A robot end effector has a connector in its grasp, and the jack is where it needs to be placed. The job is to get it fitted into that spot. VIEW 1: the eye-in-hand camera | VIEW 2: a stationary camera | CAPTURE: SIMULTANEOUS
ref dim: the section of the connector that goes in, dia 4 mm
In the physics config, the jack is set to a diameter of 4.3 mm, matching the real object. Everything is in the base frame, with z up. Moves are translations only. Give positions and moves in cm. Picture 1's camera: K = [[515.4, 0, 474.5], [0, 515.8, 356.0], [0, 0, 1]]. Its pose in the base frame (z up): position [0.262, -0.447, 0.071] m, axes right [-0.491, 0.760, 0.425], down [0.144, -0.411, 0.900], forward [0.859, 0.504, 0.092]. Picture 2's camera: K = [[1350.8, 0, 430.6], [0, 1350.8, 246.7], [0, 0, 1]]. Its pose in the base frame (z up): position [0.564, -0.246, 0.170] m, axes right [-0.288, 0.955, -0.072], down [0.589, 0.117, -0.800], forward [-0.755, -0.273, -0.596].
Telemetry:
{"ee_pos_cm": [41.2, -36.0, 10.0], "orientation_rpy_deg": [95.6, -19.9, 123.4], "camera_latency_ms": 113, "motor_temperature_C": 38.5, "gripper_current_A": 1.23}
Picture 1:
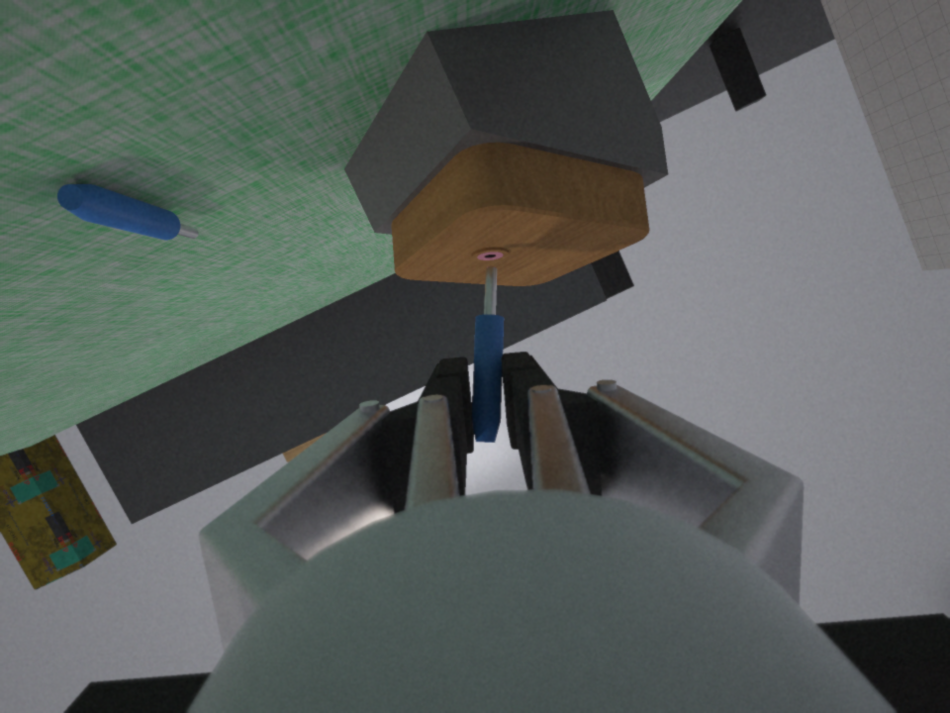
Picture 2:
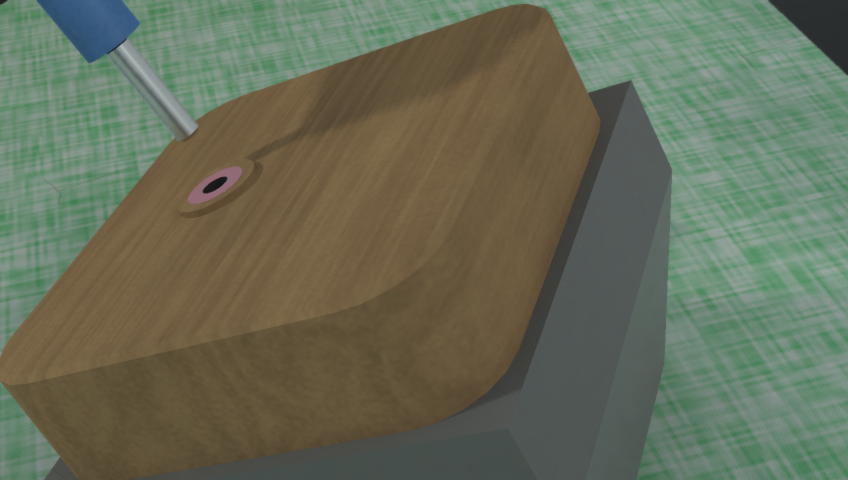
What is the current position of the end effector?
[41.2, -36.0, 10.0]
